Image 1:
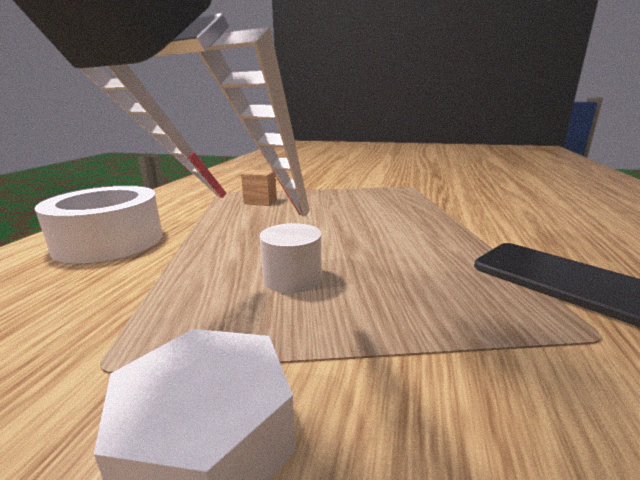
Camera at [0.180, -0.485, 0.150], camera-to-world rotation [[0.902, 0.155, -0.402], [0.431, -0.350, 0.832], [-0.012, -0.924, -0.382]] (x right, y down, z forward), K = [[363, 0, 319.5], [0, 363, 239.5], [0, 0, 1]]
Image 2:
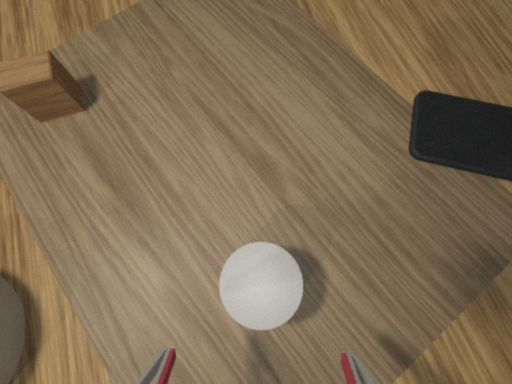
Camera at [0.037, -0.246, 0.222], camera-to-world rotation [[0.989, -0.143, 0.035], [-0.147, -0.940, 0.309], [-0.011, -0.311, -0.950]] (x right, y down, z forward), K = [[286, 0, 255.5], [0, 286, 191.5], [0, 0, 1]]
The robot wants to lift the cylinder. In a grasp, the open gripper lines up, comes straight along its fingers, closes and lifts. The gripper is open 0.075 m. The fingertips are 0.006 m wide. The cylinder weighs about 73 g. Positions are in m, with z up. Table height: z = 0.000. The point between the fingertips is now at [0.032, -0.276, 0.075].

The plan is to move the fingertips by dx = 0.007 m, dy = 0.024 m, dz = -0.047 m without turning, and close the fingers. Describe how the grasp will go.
It's held firmly, and lifts cleanly.
